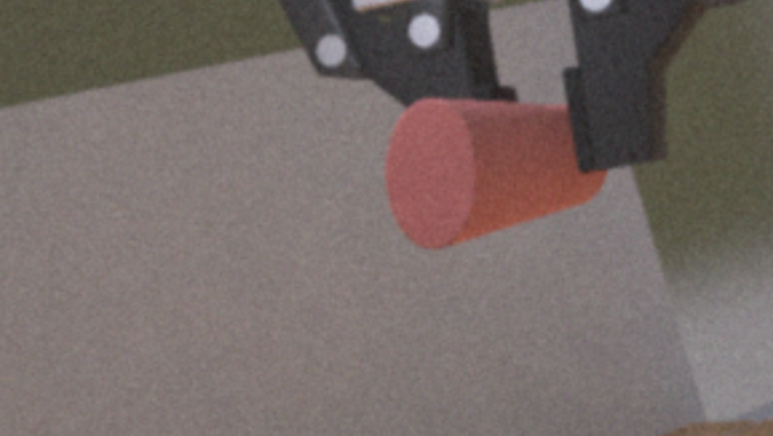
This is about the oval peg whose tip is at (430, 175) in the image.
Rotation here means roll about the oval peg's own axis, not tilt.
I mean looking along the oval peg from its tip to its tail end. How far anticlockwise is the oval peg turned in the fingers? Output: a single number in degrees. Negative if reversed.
-9
